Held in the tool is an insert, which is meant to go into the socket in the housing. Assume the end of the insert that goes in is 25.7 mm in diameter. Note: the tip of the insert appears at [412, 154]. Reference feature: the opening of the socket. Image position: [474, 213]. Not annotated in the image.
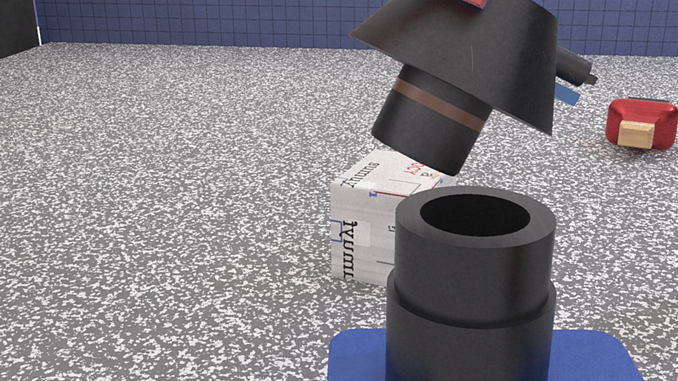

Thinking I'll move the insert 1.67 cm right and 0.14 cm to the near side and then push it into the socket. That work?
Not yet. Tilt the insert's top 25 degrees left and 14 degrees to the near side, pivoting on its tip. Then make that move, and guide it straight in.
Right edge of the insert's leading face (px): [454, 176]
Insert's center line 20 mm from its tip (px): [448, 86]
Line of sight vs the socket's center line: 67 degrees
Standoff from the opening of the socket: 1.53 cm
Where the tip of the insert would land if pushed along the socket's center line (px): [411, 208]
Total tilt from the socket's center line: 29 degrees
